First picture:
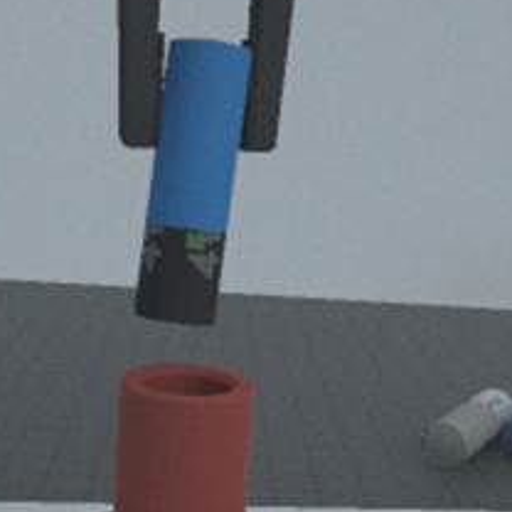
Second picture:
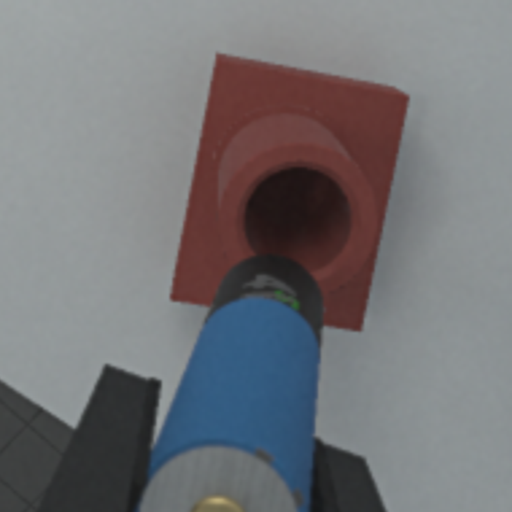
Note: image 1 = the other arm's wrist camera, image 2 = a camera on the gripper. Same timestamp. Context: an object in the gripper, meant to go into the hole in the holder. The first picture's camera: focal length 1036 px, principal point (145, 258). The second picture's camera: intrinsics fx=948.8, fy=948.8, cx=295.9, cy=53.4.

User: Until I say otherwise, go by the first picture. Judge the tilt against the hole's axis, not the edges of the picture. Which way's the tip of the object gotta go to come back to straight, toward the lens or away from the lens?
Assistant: Away
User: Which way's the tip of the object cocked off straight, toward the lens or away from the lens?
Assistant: Toward
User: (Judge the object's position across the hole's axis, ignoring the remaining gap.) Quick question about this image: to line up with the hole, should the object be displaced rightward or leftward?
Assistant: It should be displaced rightward.
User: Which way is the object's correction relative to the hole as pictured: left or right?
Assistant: Right
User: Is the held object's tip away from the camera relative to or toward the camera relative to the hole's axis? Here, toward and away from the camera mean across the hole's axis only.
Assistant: away
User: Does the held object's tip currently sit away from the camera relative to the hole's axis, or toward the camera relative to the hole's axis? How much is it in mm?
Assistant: away, 14 mm
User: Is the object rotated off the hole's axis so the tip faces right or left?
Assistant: left
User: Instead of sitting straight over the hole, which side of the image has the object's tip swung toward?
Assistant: Left
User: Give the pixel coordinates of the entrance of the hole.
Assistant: (186, 380)
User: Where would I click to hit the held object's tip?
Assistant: (173, 320)
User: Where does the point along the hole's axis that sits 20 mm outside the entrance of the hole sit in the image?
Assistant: (191, 300)
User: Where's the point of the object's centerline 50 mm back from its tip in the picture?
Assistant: (199, 124)
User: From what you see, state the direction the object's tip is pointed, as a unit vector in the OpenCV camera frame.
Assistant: [-0.13, 0.99, 0.05]
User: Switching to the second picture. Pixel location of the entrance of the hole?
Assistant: (298, 222)
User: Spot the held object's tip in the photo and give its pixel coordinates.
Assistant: (269, 306)
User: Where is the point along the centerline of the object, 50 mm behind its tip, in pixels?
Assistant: (238, 437)
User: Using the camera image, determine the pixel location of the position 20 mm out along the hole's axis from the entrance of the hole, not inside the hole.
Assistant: (307, 249)
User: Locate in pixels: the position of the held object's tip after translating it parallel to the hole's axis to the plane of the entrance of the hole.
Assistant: (266, 287)
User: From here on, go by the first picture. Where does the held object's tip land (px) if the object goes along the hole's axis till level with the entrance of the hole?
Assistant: (171, 364)
